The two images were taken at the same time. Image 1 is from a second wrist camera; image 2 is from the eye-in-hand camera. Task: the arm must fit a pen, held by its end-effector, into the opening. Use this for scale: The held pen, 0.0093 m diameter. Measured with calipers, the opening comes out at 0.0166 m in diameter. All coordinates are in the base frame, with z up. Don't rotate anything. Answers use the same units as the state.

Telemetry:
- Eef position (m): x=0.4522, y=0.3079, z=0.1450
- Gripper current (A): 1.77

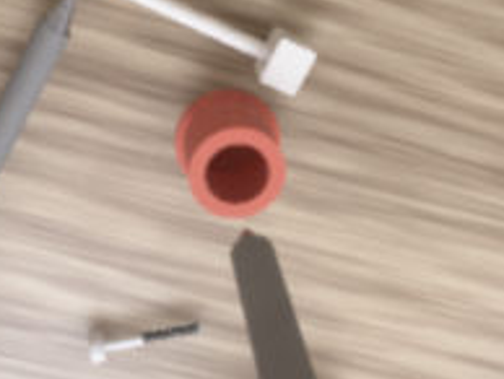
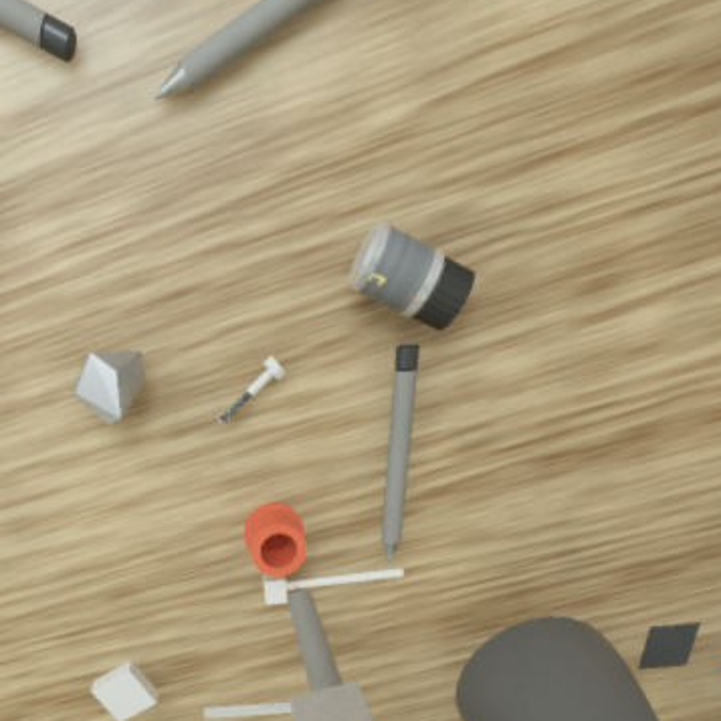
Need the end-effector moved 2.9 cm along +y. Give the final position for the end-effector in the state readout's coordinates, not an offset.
x=0.4522, y=0.3369, z=0.1450
